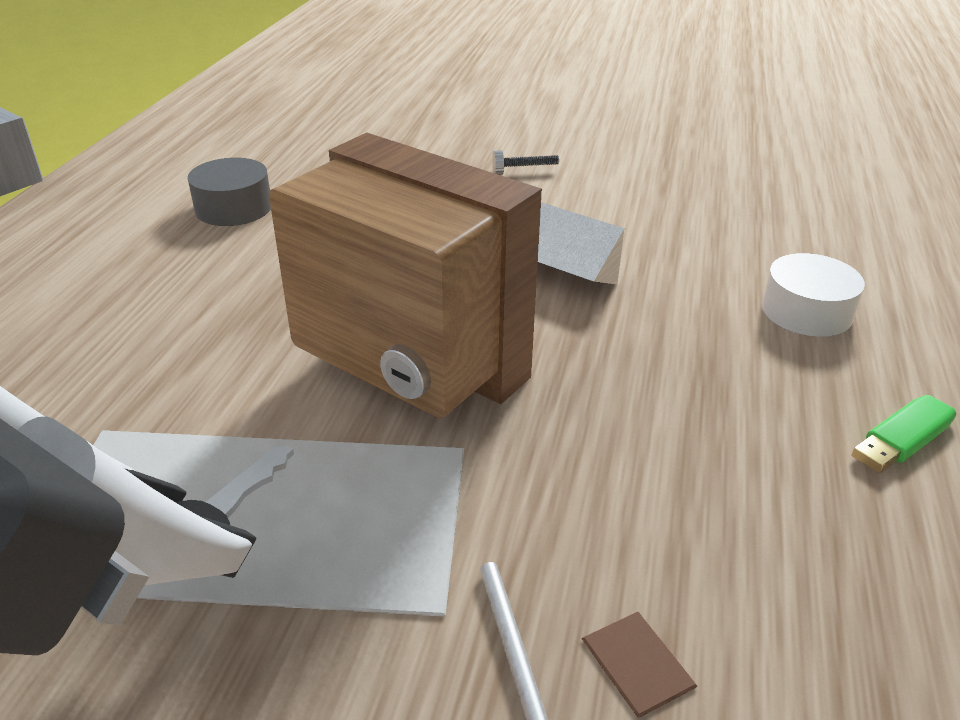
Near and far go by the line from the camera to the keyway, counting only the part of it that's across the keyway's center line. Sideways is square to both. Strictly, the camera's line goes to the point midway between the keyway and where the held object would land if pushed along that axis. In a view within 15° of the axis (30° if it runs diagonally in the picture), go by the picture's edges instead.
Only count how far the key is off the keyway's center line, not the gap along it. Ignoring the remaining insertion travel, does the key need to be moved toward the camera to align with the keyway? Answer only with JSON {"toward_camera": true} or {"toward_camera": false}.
{"toward_camera": false}
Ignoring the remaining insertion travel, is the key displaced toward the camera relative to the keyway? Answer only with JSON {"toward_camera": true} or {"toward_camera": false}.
{"toward_camera": true}
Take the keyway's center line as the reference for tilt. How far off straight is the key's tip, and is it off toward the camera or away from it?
2.3°, away from the camera
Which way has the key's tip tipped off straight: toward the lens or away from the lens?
Away from the lens, by 2.3°.
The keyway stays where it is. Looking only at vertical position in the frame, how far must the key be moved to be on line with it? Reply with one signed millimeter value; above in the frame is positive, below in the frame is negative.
-2.4 mm
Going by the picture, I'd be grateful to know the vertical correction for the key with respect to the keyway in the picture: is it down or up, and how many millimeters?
Down, 2.4 mm
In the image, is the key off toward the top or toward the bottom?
Top
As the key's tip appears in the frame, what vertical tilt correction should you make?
Tip tilted down
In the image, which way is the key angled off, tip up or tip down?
Tip up
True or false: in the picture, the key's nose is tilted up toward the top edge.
True
